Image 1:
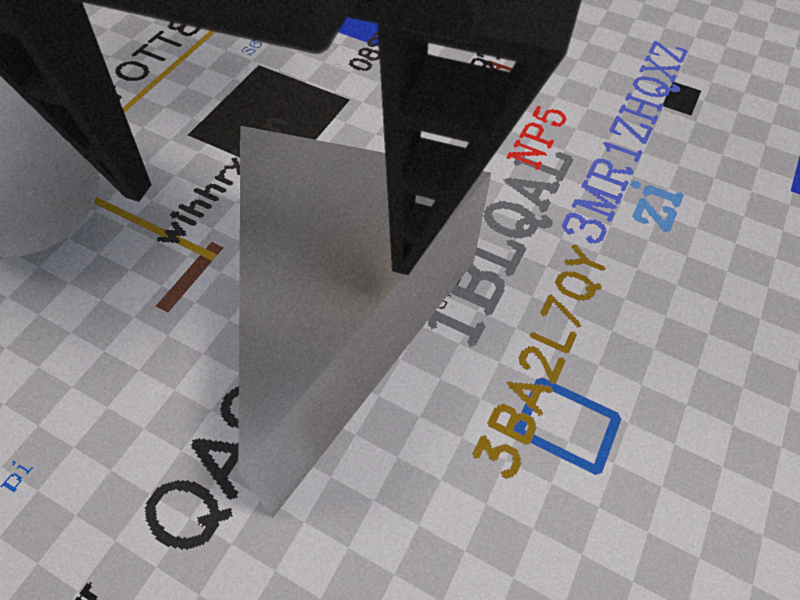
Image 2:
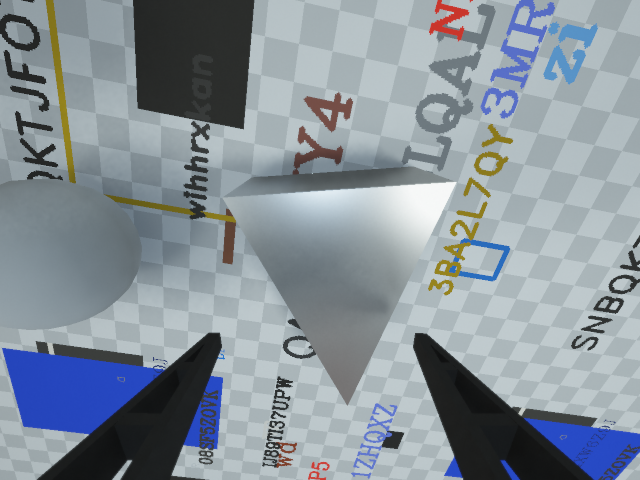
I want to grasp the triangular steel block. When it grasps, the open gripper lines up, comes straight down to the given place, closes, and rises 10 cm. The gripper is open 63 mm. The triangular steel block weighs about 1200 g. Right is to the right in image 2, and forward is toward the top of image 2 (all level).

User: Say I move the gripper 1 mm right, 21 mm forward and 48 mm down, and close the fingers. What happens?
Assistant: A finger hits the triangular steel block on the way in.

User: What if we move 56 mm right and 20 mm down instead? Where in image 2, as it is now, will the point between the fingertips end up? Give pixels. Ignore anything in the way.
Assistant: [460, 304]
